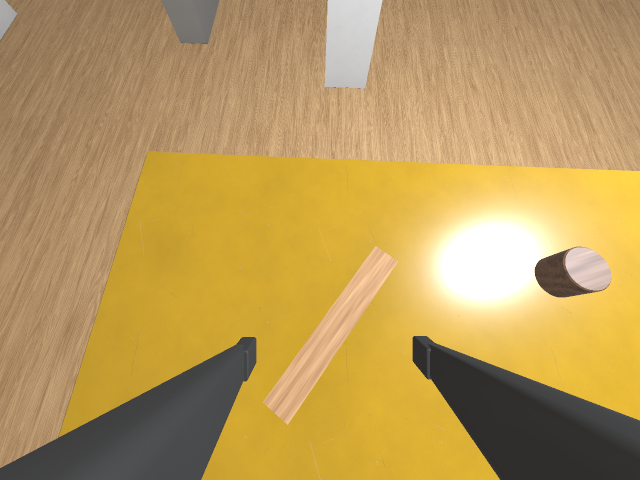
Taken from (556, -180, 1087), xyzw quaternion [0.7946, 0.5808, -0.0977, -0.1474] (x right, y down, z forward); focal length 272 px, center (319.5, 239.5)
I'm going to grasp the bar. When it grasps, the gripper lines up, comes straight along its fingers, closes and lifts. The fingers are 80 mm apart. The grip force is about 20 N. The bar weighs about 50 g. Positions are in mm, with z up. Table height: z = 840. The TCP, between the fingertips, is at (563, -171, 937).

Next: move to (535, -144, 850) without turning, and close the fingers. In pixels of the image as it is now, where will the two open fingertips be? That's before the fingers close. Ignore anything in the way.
(301, 302) and (394, 302)

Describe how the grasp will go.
It's held firmly, and lifts cleanly.
